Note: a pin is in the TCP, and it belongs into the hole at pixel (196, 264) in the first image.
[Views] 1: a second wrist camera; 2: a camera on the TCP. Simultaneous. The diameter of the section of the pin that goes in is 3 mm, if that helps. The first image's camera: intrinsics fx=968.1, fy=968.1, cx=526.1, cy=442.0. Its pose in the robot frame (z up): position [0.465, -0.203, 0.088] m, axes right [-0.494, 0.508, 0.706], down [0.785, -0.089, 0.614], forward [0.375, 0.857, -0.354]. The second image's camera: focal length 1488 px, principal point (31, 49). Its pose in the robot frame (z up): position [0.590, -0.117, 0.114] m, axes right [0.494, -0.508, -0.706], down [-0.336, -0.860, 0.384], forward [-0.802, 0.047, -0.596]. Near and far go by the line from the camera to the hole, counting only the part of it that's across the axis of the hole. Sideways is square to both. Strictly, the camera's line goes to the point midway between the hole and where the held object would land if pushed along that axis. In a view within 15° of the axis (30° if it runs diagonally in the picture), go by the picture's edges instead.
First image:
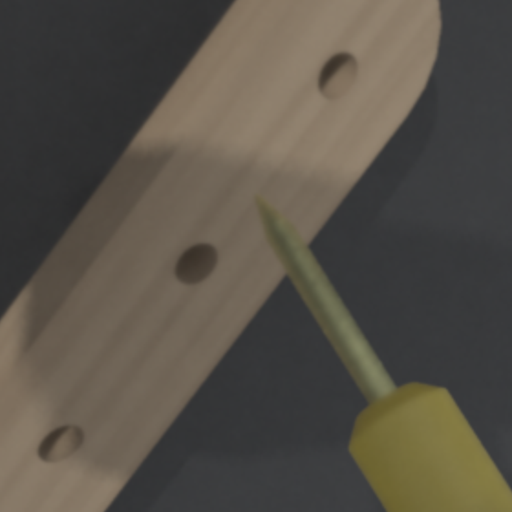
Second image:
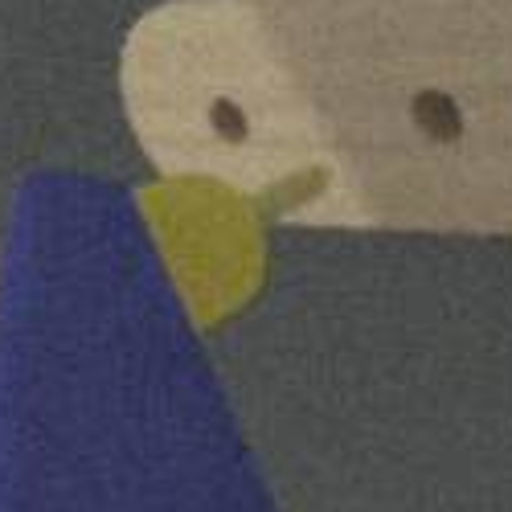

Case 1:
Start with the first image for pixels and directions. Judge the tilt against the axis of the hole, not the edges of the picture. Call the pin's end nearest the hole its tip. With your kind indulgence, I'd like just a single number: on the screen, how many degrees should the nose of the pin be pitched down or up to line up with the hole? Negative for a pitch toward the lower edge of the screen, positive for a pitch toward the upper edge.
-15°

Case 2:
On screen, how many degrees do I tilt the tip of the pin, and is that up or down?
15°, down

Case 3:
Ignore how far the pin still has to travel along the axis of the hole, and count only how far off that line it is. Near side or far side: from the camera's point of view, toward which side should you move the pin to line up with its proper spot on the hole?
Far side

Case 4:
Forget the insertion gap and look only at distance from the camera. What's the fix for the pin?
Move it away from the camera.

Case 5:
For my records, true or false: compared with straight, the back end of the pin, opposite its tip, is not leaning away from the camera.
False

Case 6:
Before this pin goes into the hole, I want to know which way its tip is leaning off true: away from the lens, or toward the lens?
Toward the lens

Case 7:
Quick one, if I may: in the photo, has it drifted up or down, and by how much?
Up, 9 mm

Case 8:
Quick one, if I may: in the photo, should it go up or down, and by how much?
Down, 9 mm
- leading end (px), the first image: (256, 195)
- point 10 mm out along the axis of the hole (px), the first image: (255, 319)
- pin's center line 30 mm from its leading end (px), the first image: (418, 452)
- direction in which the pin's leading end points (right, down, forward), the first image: [-0.54, -0.84, 0.10]
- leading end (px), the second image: (331, 170)
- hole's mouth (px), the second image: (436, 116)
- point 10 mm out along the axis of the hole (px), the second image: (368, 167)
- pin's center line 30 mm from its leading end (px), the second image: (175, 255)
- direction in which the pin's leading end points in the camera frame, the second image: [0.54, -0.14, 0.83]
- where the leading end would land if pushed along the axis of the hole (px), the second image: (355, 152)
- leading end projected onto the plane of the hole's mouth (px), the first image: (233, 175)
